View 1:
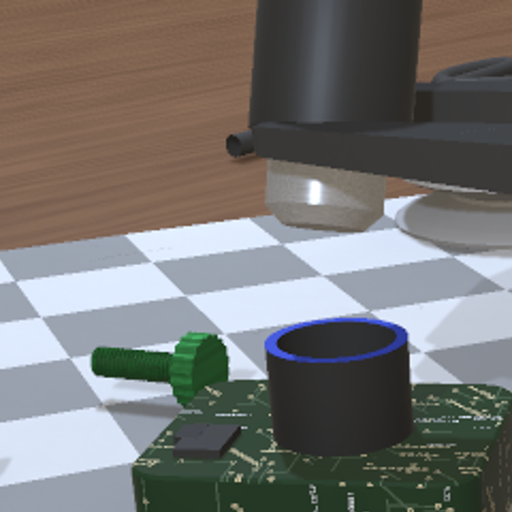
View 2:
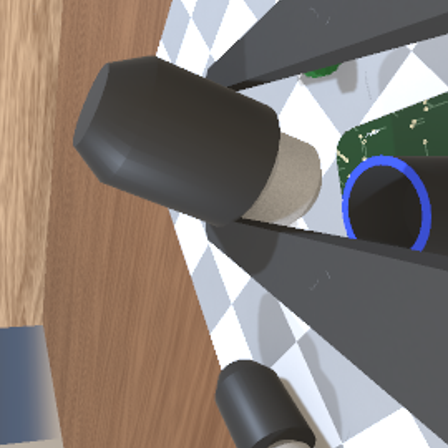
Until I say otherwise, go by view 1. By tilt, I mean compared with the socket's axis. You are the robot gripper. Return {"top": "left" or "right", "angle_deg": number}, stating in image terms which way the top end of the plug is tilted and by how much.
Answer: {"top": "right", "angle_deg": 9}

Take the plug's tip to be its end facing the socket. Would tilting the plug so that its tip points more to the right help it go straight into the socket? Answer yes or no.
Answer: yes

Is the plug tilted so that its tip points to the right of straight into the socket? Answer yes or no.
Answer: no

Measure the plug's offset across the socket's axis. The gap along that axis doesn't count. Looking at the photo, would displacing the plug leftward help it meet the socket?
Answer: No

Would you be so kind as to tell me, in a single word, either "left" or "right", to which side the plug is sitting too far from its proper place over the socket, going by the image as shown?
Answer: left

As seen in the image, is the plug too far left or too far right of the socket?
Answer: Too far left

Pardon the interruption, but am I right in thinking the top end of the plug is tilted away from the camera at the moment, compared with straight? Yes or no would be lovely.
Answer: Yes

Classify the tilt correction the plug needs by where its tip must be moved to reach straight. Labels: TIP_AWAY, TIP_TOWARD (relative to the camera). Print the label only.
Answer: TIP_AWAY

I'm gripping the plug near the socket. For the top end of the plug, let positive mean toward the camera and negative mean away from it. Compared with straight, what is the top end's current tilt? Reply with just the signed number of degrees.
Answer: -19

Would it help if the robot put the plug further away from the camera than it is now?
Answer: No
